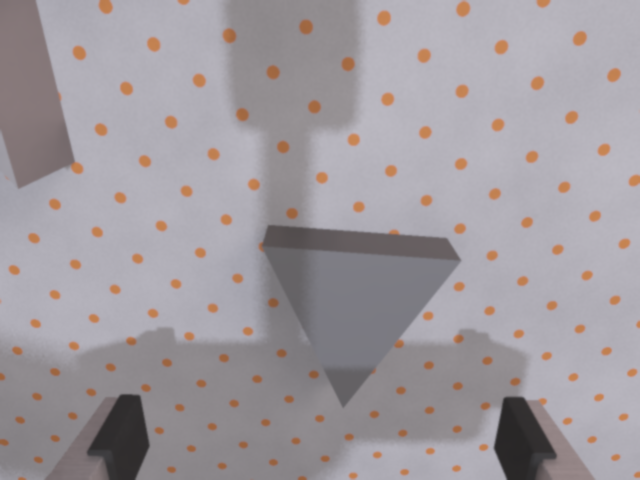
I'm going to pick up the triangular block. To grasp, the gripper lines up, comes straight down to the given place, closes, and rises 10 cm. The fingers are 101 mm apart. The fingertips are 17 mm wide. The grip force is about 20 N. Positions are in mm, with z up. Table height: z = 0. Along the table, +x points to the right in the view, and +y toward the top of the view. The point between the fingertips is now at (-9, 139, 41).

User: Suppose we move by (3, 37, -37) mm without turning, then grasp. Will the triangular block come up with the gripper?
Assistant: Yes
